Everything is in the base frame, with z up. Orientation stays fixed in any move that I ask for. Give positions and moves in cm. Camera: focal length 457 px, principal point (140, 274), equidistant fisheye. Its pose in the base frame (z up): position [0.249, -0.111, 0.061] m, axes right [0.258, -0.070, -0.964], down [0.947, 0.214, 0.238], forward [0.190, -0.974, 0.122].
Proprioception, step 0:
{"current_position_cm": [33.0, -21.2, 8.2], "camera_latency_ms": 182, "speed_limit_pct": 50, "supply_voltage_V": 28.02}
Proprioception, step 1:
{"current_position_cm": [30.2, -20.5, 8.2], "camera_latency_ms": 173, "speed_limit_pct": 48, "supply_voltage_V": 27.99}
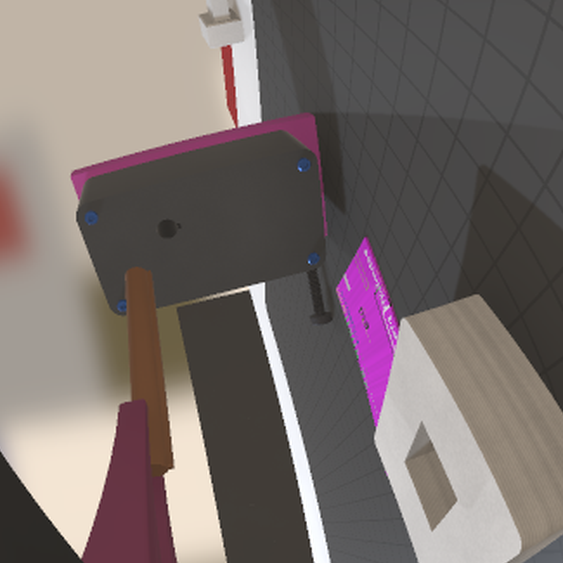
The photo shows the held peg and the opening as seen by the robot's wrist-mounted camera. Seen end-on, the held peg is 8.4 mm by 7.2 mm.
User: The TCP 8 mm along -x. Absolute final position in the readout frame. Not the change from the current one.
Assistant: [29.4, -20.5, 8.2]
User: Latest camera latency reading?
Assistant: 173 ms
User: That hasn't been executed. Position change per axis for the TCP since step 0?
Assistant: [-2.8, 0.7, 0.0]
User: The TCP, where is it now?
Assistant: [30.2, -20.5, 8.2]
